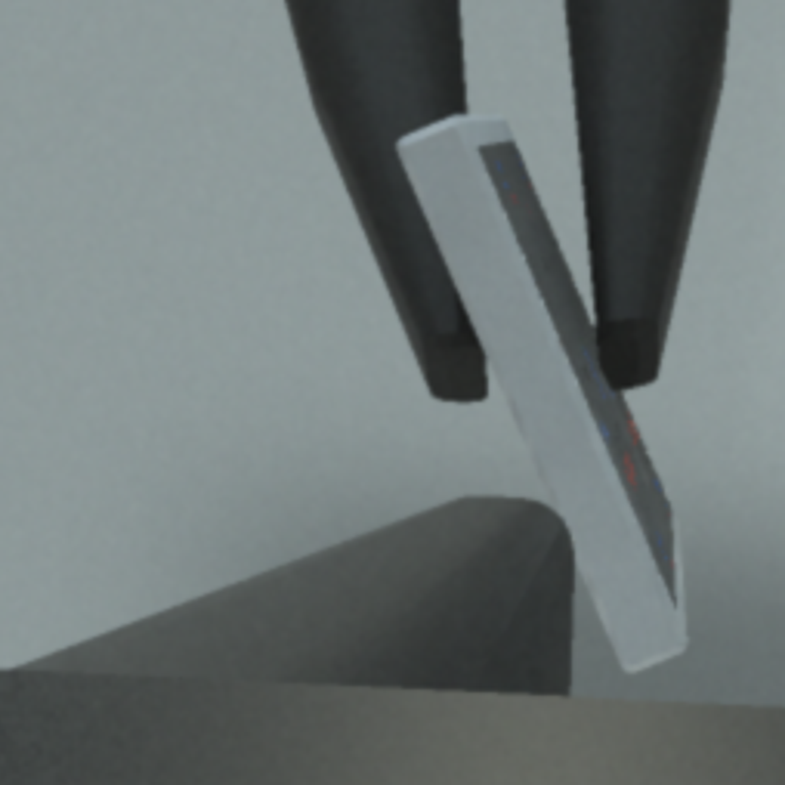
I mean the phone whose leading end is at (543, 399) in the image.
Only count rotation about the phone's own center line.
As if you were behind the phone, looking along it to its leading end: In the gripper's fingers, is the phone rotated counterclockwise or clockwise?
Clockwise

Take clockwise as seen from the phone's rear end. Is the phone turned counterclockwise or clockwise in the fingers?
Clockwise

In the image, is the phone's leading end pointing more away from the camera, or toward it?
Toward
